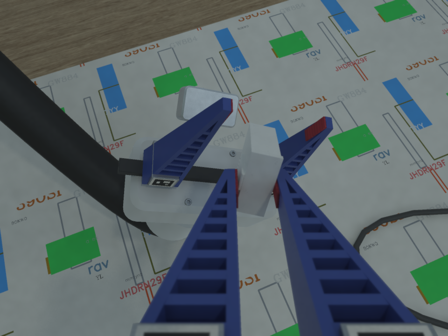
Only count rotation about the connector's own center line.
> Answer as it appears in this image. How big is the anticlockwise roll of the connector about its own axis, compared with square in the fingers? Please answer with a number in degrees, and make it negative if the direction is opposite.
-13

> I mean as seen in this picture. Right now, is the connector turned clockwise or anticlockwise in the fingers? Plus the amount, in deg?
Clockwise, 13 degrees
